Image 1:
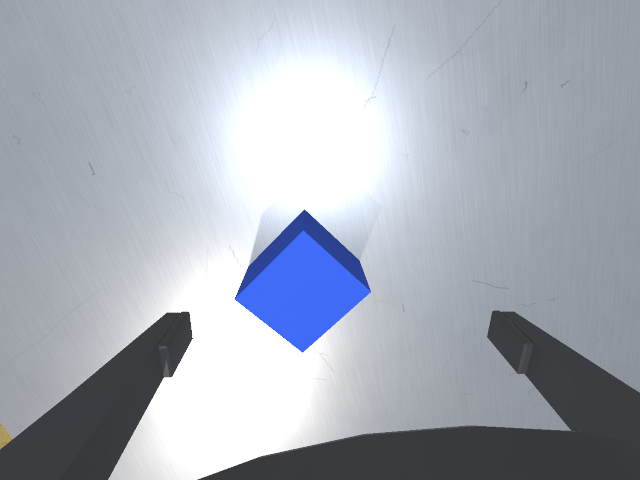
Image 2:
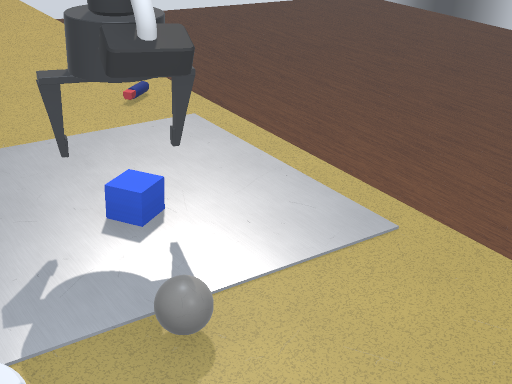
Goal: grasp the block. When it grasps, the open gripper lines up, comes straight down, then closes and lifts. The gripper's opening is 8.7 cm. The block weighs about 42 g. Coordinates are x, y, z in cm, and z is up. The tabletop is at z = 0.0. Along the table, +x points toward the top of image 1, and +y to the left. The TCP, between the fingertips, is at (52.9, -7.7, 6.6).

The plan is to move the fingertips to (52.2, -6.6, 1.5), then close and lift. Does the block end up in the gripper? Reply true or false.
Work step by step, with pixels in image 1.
Open fingertips: (206, 273) and (404, 273)
Their height above the table: 1.5 cm
Way in: clear.
The fingers overlap it by 1.7 cm from their tips.
Width at the pads: 5.3 cm
Once gripped, the pads press on it head-on.
Weight: about 42 g
Center of mass: (303, 277), 0.2 cm horizontally from the middle of where it's gripped
The pads can hold that.
Answer: true
